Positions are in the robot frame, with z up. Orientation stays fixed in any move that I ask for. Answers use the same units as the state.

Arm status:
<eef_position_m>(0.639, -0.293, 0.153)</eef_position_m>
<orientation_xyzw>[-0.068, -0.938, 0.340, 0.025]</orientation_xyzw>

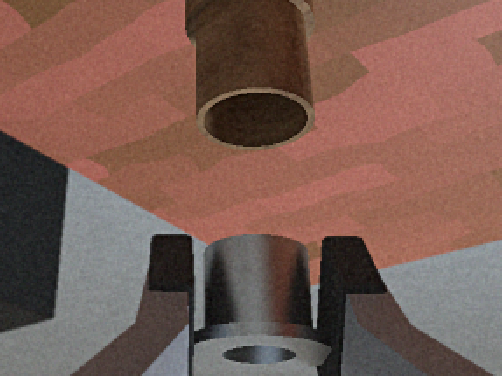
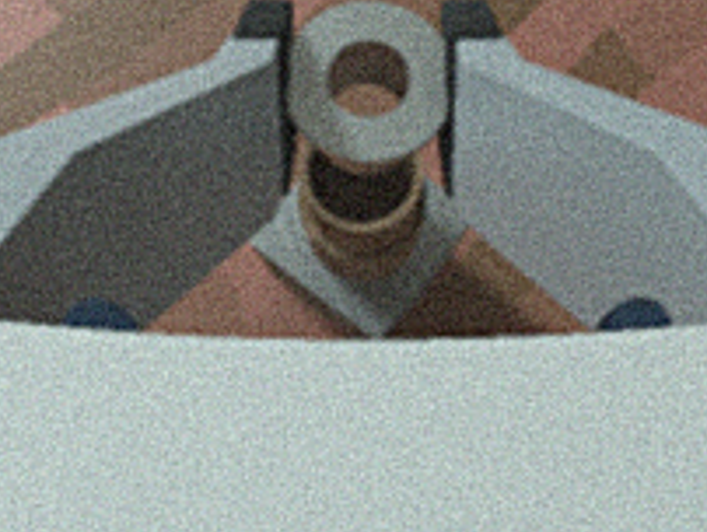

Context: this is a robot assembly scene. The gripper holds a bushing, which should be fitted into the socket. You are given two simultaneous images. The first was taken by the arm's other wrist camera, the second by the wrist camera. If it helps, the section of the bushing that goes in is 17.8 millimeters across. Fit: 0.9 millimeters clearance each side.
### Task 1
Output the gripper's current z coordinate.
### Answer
0.153 m
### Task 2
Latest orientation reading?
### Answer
[-0.068, -0.938, 0.340, 0.025]
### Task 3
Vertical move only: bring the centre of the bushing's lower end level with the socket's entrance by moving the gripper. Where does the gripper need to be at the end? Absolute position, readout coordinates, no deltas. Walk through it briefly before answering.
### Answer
Now at (0.639, -0.293, 0.153)
Move by (0.000, 0.000, -0.025)
x: 0.639 + 0.000 = 0.639
y: -0.293 + 0.000 = -0.293
z: 0.153 - 0.025 = 0.128
So: (0.639, -0.293, 0.128)
